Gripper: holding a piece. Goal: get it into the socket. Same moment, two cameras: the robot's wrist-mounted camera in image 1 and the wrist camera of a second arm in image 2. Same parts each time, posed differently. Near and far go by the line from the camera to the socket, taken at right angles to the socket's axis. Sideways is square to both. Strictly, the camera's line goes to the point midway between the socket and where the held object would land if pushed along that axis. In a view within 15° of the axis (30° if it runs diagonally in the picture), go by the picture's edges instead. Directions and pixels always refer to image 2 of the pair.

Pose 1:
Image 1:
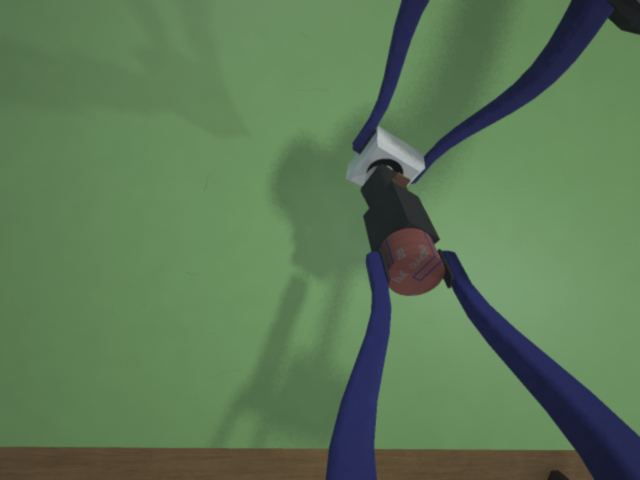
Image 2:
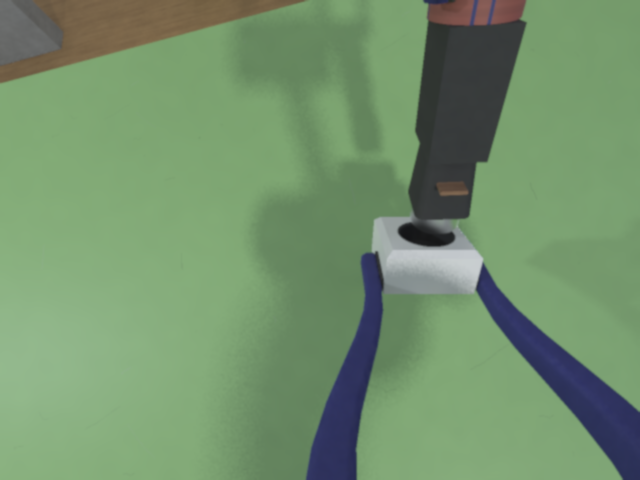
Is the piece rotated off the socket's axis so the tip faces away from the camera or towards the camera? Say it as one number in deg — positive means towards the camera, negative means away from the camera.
-13
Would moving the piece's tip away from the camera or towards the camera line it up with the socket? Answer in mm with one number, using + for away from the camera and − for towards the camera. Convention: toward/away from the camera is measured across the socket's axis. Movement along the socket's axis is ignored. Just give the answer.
-1.6
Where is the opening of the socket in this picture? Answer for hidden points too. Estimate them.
(425, 233)
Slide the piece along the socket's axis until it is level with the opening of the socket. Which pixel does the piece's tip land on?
(431, 232)

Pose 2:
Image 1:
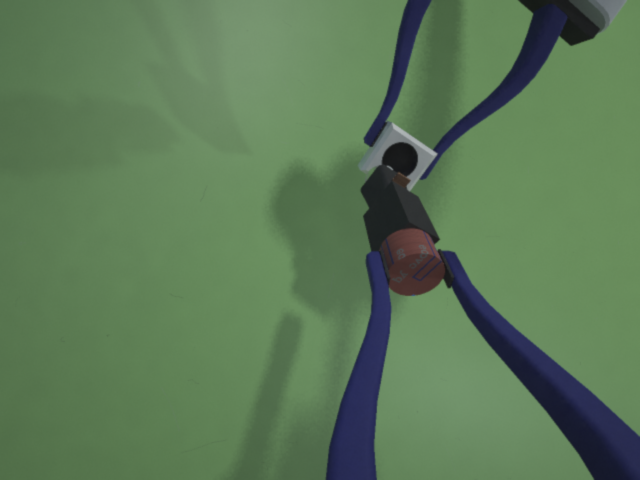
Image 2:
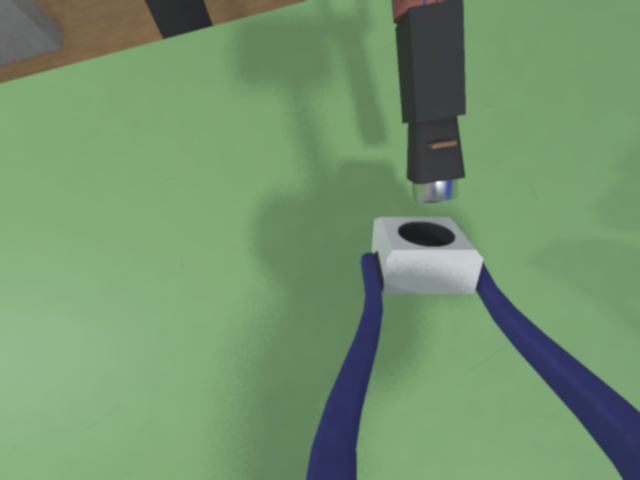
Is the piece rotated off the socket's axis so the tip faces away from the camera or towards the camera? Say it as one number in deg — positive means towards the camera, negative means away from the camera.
+8
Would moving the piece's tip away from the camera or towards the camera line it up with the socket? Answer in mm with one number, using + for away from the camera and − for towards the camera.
-13.7
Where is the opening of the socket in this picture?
(425, 233)
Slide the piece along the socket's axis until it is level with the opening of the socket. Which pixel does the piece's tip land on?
(431, 218)

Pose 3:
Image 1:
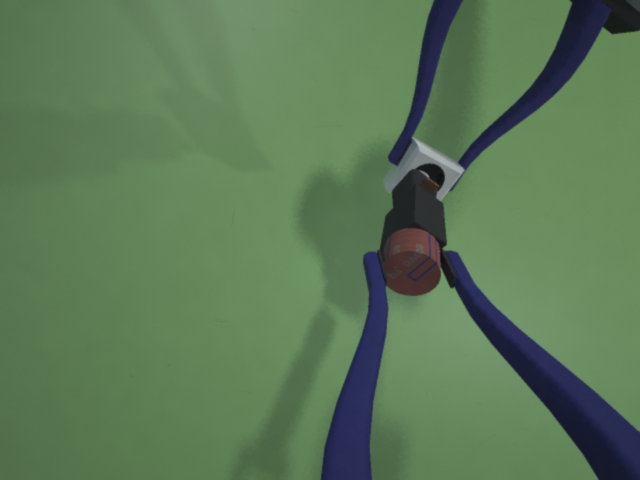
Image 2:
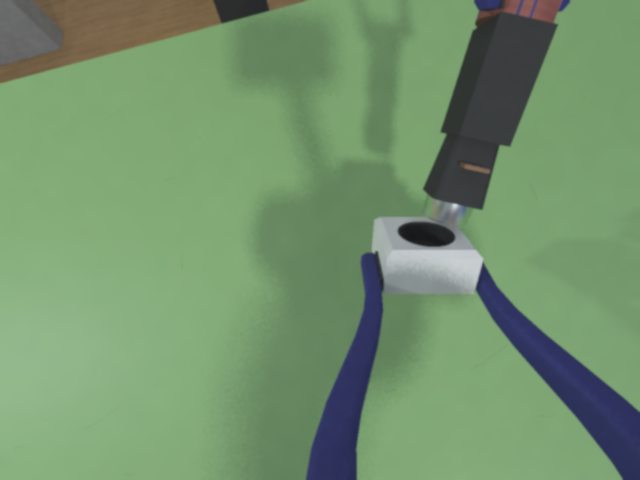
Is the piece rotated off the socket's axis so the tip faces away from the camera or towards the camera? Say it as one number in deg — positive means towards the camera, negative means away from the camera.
+12
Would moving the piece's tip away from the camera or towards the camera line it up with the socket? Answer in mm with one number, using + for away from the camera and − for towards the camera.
-5.2
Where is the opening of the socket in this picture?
(425, 233)
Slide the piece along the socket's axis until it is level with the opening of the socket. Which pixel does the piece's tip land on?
(441, 229)
